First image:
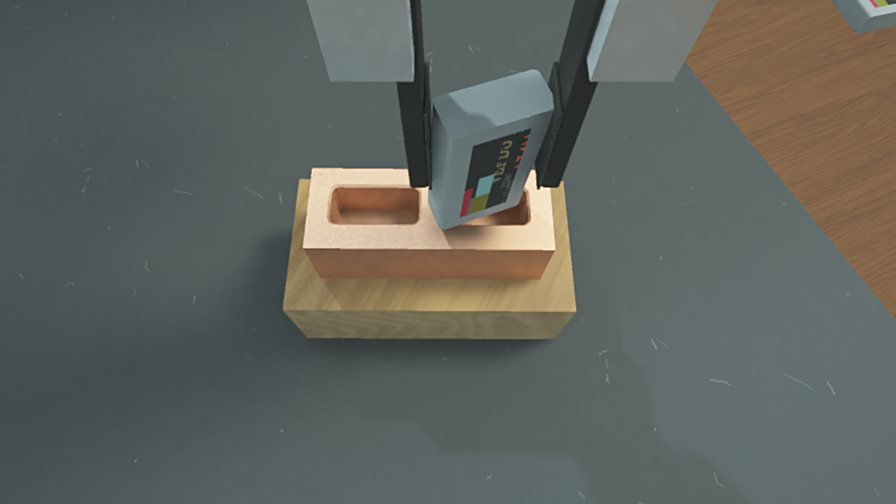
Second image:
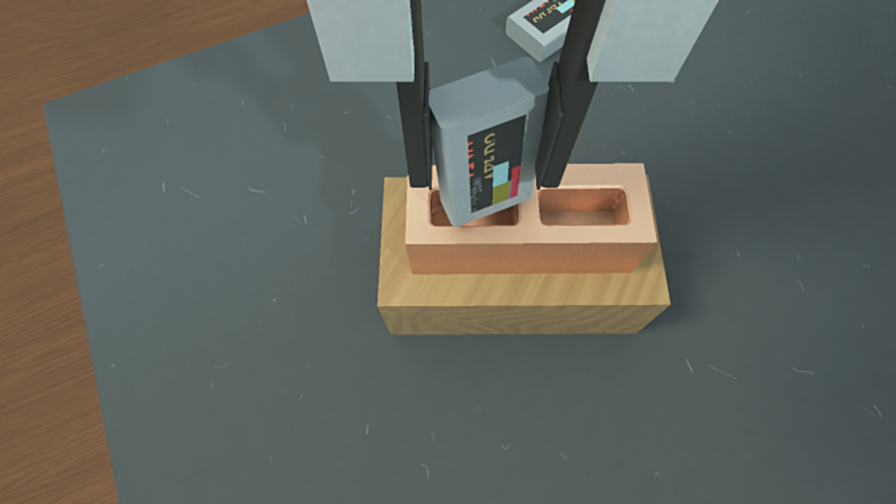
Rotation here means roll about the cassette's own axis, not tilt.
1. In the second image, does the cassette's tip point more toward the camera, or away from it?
away
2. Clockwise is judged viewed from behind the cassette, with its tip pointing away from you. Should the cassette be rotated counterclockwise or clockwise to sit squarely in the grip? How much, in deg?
clockwise, 22 degrees
